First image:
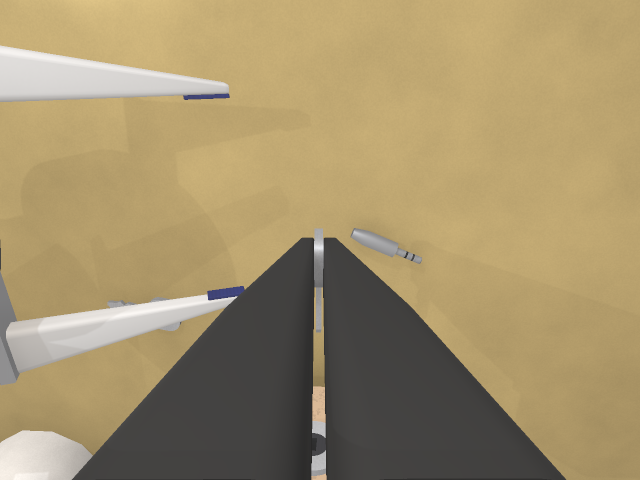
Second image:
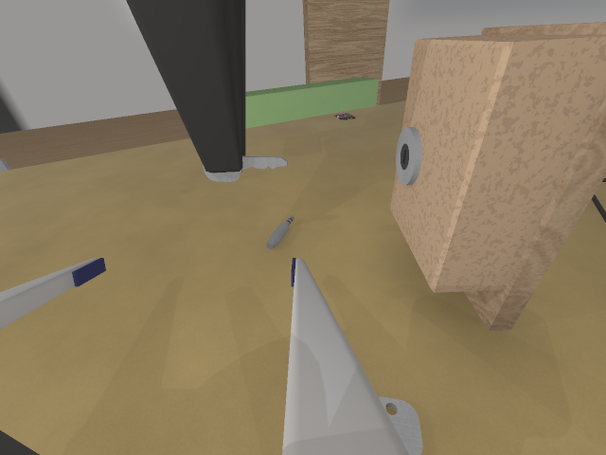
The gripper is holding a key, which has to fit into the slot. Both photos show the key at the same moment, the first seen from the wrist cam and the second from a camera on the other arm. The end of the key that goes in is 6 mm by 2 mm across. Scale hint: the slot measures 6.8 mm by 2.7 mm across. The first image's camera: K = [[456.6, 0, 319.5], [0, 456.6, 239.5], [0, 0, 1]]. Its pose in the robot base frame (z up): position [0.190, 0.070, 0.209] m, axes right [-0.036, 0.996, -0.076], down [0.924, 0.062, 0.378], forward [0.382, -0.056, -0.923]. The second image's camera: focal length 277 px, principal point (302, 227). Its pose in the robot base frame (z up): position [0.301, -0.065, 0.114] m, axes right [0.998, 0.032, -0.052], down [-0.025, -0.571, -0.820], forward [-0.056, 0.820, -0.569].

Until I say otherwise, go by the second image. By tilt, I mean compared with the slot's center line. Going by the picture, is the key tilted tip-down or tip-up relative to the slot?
tip-down
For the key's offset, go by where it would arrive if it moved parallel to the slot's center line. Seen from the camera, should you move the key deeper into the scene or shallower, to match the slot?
Shallower
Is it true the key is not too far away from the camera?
No
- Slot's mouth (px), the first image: (313, 444)
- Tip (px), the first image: (318, 331)
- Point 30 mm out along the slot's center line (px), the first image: (312, 387)
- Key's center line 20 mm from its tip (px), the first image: (318, 285)
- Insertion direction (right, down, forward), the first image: [0.00, 0.93, 0.38]
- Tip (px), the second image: (287, 163)
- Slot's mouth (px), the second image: (404, 156)
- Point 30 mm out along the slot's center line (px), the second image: (340, 160)
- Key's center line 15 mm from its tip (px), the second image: (256, 163)
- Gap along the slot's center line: 56 mm
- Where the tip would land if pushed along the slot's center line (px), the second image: (402, 157)
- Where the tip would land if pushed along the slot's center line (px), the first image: (318, 442)
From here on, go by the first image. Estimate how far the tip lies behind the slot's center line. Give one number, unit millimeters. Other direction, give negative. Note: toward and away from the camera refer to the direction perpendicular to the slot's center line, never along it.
1
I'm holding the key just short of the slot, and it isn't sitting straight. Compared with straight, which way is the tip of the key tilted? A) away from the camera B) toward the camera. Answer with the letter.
A
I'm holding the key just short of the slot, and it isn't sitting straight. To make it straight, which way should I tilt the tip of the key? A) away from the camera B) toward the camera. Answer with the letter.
B
